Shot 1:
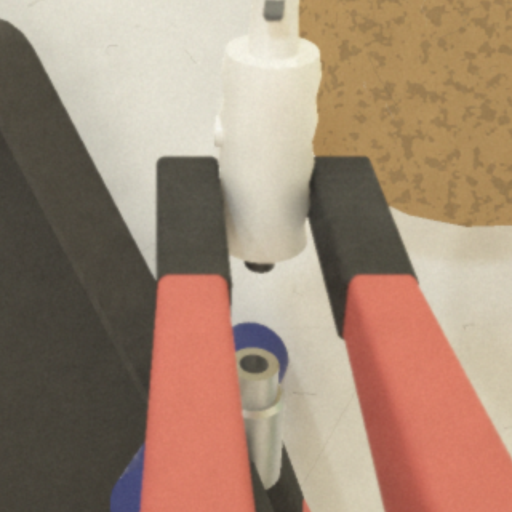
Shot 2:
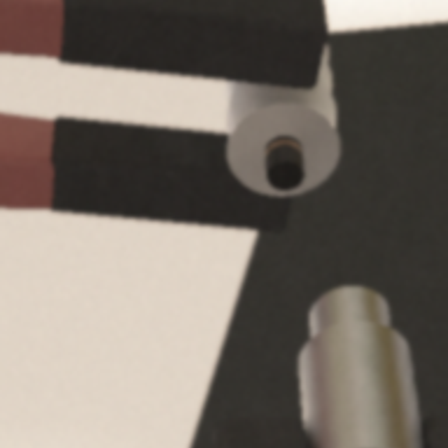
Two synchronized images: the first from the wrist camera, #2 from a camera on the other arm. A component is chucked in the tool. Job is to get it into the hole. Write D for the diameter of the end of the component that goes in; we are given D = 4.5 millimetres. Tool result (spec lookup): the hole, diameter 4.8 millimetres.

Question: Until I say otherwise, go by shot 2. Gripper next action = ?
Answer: Move the component 5.4 mm right and 0.7 mm away from the camera. Then guide it straight in.

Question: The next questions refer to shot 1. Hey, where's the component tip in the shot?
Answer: (259, 264)

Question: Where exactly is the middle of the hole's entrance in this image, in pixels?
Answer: (254, 363)

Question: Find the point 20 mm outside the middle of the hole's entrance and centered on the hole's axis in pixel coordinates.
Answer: (260, 261)

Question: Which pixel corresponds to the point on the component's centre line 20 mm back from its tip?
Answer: (266, 143)

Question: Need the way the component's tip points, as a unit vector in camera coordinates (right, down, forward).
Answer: [0.00, 0.88, 0.48]

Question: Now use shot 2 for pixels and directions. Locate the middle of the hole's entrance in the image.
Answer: (349, 315)

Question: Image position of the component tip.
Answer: (285, 176)

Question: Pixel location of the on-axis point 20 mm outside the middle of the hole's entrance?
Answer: (335, 193)

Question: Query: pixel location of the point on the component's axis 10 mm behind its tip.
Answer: (281, 123)

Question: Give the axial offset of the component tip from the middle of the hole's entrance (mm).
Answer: 23.1

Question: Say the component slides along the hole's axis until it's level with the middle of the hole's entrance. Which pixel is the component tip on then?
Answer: (297, 316)

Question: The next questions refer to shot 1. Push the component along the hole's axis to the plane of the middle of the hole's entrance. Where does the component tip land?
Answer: (252, 386)
